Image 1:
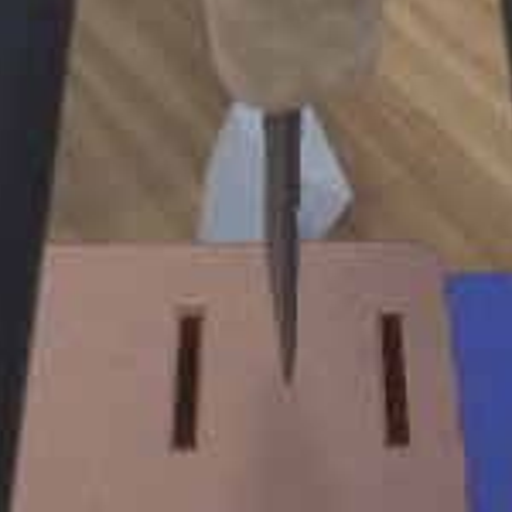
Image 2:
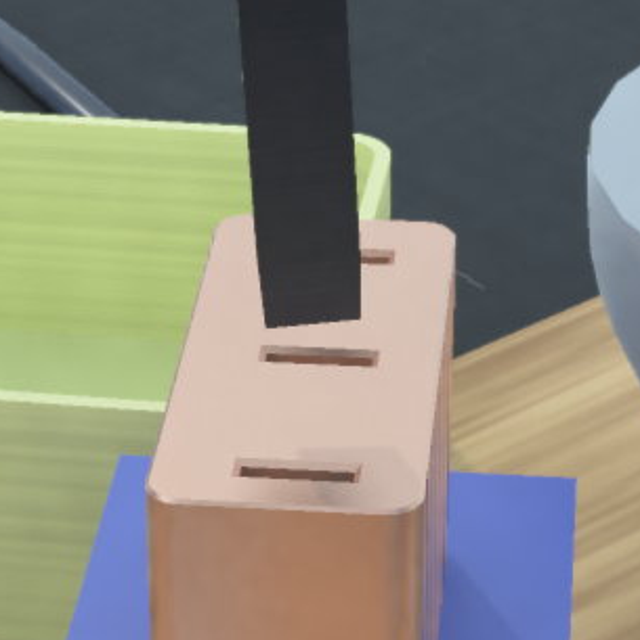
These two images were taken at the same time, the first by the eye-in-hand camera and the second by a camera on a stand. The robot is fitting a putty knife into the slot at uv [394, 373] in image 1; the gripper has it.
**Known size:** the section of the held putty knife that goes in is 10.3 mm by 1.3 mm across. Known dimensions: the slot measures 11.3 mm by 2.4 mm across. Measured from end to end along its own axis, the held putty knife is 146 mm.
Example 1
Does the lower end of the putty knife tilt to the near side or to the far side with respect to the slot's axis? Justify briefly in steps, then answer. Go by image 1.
If it were straight, the putty knife would be seen about 22° from end-on
It's seen about 19° from end-on
Its rear end leans 22 - 19 = 3° to the near side, so its lower end points to the far side
Final answer: Far side

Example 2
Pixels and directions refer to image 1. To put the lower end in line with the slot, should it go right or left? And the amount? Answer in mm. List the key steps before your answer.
Lower end at [279, 327], slot at [394, 373]
Gap along the axis ≈ 9.7 mm
Pushed straight in, it lands at [279, 370]
Its miss has a component of 115.3 px left
Scale that way ≈ 9.02 px/mm
Offset = 115.3 / 9.02 = 12.8 mm
Final answer: Right, 12.8 mm

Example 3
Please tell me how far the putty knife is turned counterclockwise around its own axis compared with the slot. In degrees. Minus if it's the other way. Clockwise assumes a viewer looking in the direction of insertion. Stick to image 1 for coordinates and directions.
+11

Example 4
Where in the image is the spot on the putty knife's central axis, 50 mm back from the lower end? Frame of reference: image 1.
[281, 80]

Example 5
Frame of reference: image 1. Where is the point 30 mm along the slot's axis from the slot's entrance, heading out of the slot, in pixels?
[406, 228]

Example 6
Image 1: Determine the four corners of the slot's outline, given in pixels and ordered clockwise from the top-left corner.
[380, 311], [400, 311], [410, 441], [388, 441]

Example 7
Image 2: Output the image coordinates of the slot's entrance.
[296, 470]

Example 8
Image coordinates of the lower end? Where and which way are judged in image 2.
[312, 322]

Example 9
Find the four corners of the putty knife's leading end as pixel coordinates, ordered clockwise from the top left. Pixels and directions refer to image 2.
[264, 325], [359, 316], [360, 319], [265, 329]

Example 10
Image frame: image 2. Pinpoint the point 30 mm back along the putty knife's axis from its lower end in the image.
[294, 48]

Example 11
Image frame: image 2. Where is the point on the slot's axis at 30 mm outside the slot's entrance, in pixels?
[296, 197]

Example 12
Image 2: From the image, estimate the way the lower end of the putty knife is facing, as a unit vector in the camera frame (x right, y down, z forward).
[0.07, 0.85, 0.52]

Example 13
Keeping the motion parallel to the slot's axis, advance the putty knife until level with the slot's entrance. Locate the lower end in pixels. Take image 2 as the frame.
[312, 405]

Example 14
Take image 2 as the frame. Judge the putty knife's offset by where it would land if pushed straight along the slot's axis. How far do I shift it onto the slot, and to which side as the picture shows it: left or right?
1.6 mm to the left

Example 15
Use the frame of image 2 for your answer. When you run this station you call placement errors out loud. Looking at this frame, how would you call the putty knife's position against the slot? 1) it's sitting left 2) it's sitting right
2
